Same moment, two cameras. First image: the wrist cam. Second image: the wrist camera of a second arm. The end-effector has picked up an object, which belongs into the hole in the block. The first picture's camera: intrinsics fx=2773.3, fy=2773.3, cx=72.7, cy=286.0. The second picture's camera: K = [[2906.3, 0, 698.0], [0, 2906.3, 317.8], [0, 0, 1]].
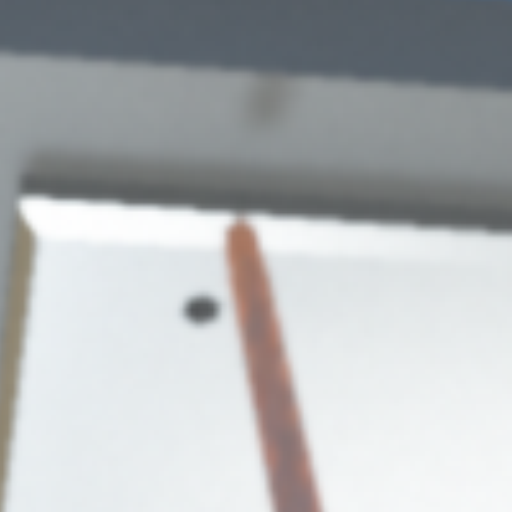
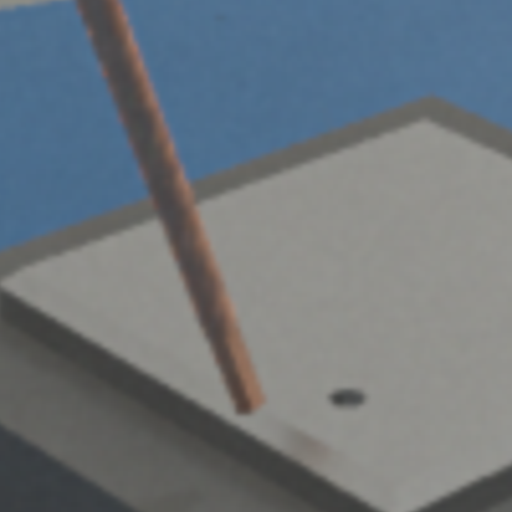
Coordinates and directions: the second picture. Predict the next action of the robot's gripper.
Tilt the object's tail end 13° right and 16° farther from the camera, pivoting on its leading end. Twist it 7° clockwise, as seen from its tail end. Move the object 8.9 mm right and 5.4 mm farther from the camera. Then guide it straight in.
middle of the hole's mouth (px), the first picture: (201, 310)
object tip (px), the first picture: (240, 235)
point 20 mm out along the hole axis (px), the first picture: (217, 469)
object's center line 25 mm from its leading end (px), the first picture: (260, 334)
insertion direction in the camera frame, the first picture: [-0.03, -0.62, 0.78]
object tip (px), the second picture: (249, 403)
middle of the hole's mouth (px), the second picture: (347, 398)
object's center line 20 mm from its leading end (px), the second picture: (189, 245)
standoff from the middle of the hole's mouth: 2.8 mm
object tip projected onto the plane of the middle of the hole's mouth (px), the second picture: (249, 430)
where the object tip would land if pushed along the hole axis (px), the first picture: (237, 215)
